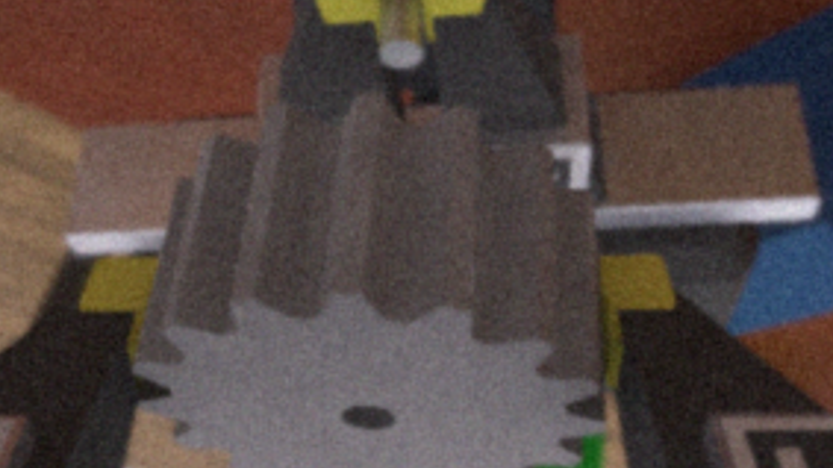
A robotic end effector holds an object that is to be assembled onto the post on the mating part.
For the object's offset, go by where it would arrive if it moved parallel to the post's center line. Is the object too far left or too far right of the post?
left

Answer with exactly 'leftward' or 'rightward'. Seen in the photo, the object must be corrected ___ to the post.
rightward

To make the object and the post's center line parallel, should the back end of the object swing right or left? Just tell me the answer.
right

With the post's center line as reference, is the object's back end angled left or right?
left

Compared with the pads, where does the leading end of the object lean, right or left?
right

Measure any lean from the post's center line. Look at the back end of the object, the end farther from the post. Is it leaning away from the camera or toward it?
Toward it

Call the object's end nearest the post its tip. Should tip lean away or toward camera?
toward

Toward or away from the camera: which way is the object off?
Away from the camera
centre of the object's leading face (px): [385, 239]
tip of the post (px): [401, 54]
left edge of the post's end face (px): [379, 54]
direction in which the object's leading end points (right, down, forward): [0.07, -0.84, 0.53]

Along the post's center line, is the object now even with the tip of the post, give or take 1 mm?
no
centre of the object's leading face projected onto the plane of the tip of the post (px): [387, 77]
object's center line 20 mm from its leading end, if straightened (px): [383, 402]
